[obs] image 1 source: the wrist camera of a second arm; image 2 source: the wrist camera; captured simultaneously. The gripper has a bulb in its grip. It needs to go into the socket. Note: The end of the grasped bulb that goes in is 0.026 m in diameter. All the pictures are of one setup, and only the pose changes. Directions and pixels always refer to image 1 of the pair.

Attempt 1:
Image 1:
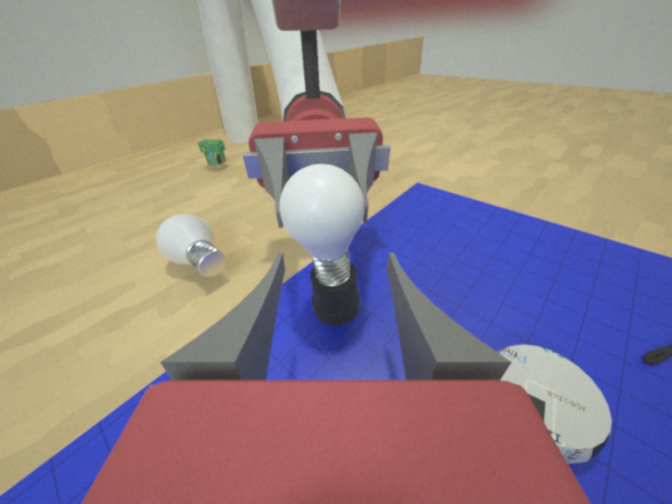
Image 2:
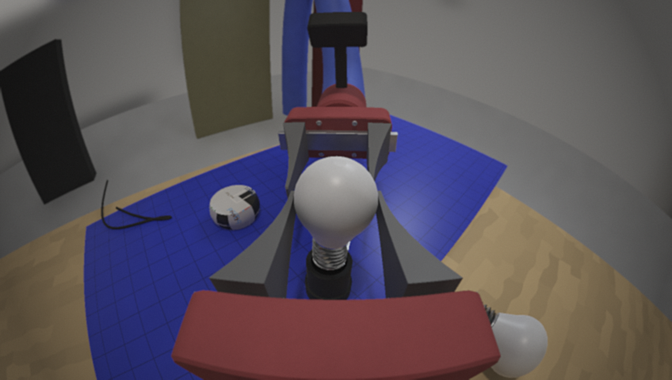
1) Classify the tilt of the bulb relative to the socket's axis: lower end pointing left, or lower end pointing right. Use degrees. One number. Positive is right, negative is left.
3
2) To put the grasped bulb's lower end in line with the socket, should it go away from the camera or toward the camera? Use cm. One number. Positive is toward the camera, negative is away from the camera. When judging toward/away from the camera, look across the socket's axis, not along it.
-0.2
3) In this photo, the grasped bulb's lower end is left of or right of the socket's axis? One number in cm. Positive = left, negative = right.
0.0

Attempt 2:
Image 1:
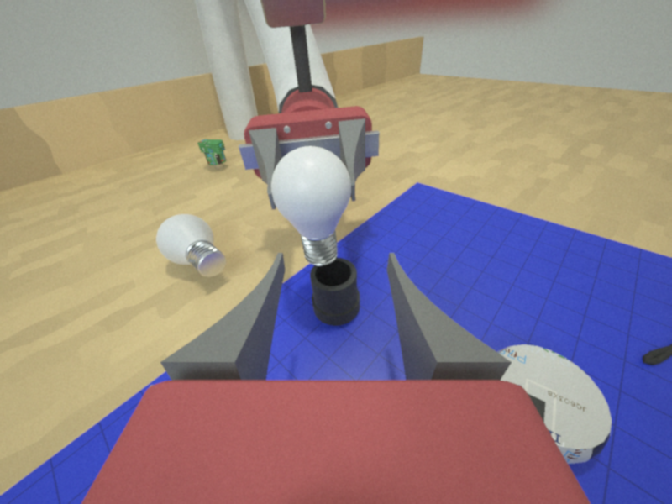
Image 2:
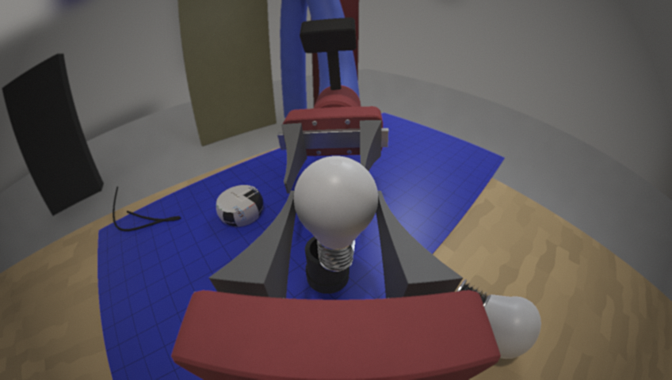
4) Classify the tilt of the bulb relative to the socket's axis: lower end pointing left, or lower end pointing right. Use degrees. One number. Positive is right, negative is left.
0
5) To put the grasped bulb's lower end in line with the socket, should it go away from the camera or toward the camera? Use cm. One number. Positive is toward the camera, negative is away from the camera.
1.5
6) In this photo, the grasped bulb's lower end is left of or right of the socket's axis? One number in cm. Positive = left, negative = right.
0.7

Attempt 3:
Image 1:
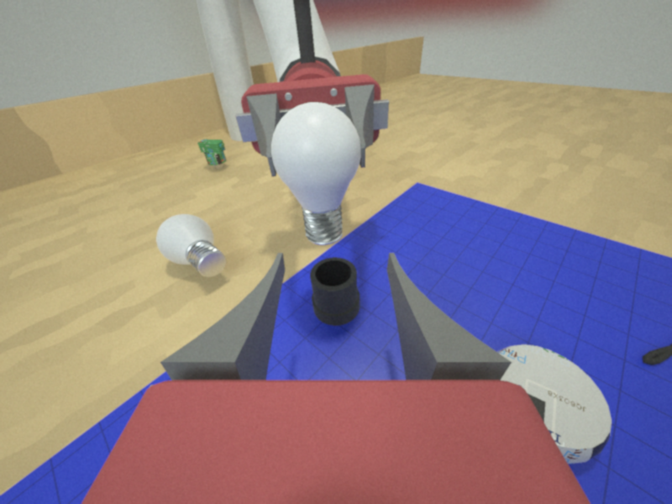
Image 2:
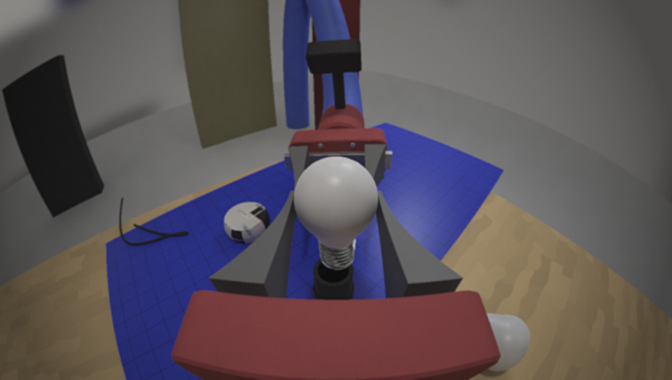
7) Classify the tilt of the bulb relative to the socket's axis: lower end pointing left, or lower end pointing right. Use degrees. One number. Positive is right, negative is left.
-1
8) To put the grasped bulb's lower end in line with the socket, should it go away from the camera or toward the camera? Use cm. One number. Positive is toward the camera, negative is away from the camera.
0.9
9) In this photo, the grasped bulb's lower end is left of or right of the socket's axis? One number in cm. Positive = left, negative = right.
0.3

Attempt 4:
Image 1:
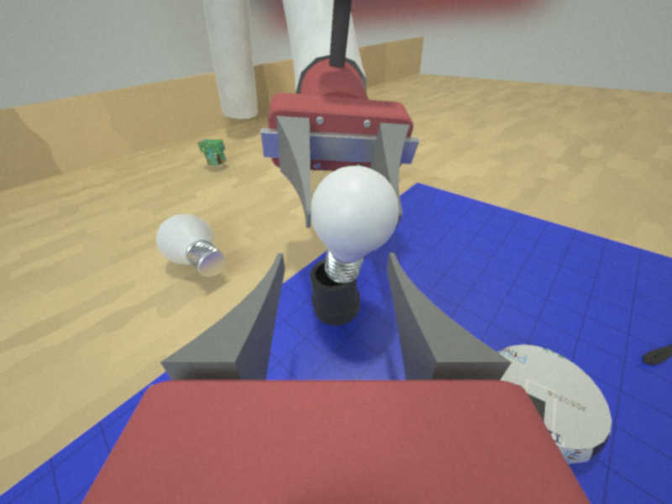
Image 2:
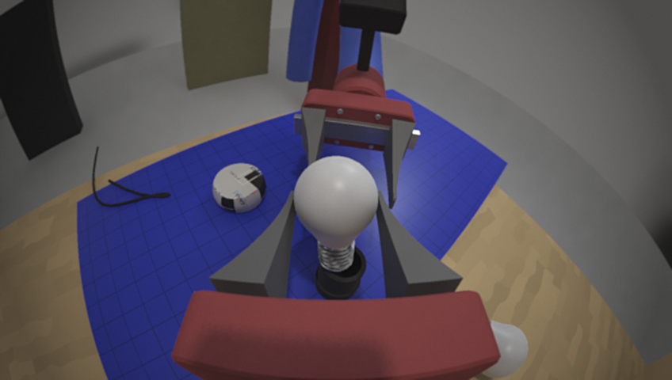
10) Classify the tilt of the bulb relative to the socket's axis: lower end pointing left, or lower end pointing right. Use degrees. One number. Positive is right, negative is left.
-9
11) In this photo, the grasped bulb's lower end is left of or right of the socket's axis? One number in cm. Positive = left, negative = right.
-0.7

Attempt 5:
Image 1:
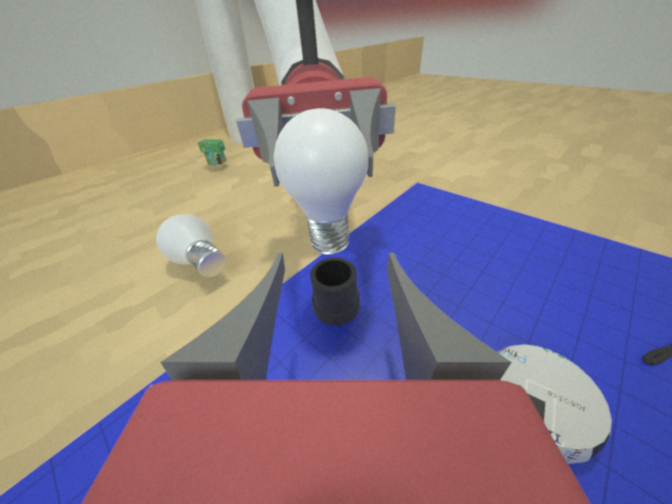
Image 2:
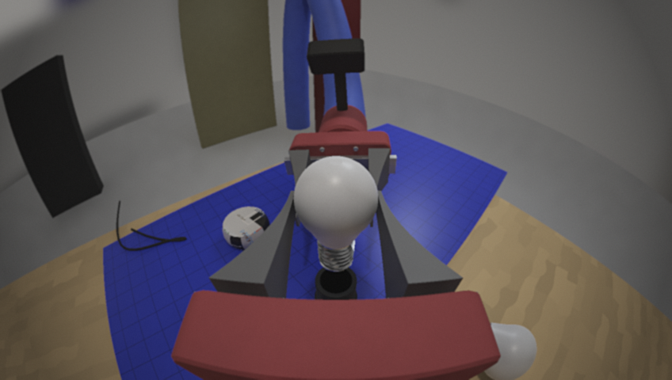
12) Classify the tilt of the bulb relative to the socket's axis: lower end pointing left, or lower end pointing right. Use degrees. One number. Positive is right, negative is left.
0
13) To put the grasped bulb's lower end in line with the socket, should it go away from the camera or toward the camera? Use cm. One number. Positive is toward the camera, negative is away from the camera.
0.0
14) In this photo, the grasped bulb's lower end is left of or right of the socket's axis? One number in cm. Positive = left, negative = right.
0.0
